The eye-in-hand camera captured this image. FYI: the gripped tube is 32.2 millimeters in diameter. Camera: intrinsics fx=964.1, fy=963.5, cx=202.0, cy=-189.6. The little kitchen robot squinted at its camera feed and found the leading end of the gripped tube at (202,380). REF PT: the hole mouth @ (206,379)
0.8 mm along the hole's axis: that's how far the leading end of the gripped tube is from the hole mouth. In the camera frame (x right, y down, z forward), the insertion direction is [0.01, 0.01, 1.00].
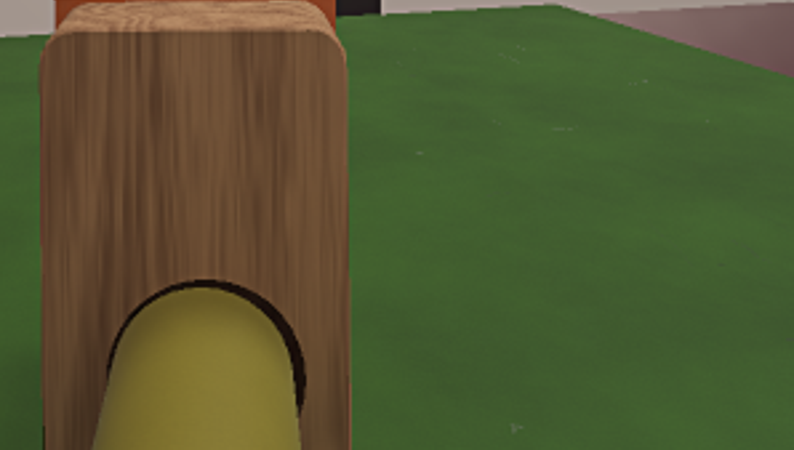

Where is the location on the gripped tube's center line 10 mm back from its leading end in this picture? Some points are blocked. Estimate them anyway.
(200,413)
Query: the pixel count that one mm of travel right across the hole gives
5.6
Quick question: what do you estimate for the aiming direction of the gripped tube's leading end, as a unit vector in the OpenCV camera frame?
[0.03, 0.05, 1.00]
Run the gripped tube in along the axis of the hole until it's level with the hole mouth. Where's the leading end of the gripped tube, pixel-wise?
(202,377)
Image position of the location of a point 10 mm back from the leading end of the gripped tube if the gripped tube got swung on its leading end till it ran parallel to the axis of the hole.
(201,415)
